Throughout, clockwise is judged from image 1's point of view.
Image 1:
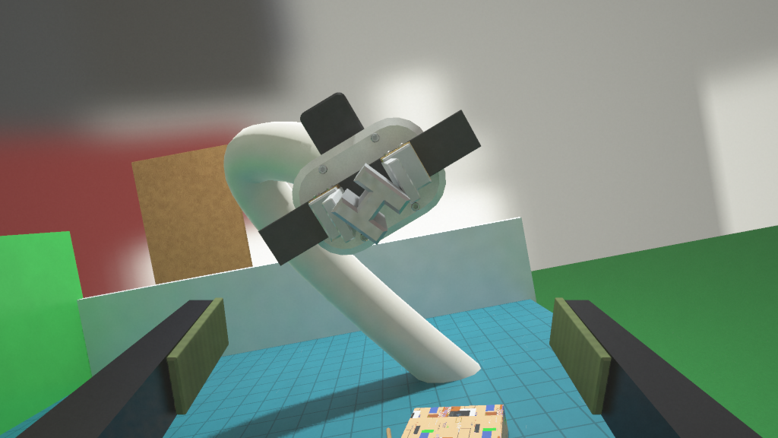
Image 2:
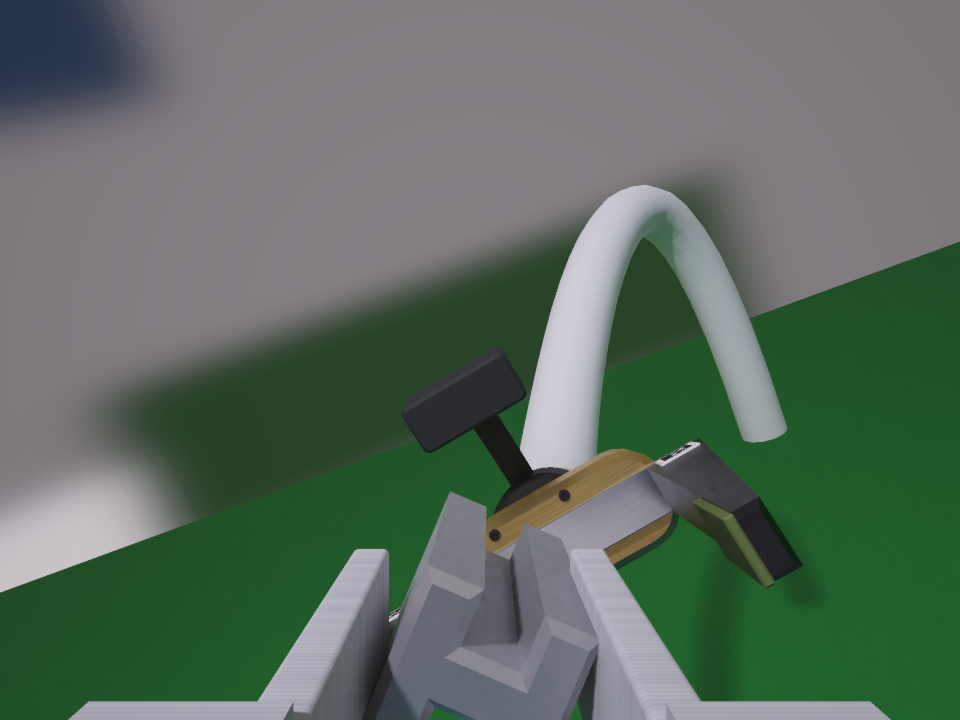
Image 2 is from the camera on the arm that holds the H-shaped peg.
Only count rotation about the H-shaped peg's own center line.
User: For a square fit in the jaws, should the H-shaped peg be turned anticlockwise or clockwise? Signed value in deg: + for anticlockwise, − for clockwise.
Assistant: -22.9
